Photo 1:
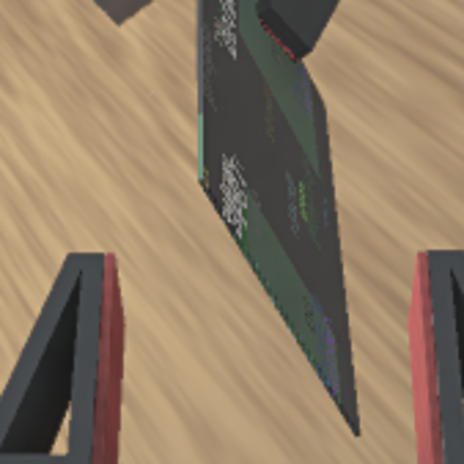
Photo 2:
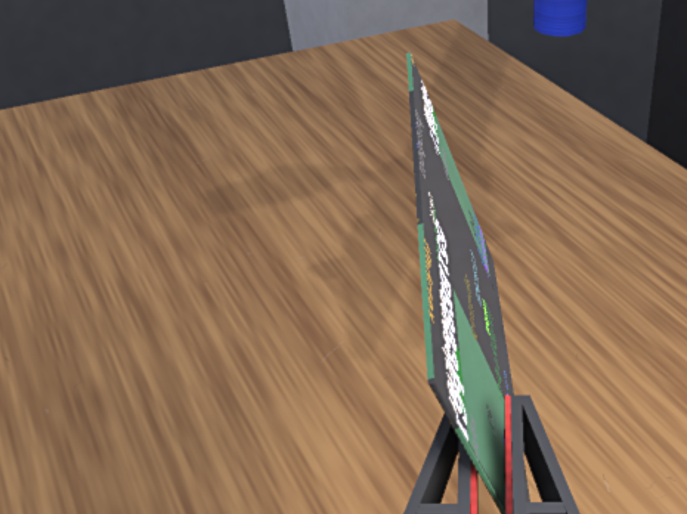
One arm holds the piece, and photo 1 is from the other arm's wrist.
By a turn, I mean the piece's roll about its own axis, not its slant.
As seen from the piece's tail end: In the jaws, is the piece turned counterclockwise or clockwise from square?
counterclockwise
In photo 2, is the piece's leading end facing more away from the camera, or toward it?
away
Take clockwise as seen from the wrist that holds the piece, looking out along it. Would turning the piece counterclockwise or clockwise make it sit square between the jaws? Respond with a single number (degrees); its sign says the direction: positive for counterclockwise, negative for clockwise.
-17
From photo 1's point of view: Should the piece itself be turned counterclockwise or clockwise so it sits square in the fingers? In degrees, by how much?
17 deg counterclockwise
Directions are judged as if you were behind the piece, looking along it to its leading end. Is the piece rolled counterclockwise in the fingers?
yes
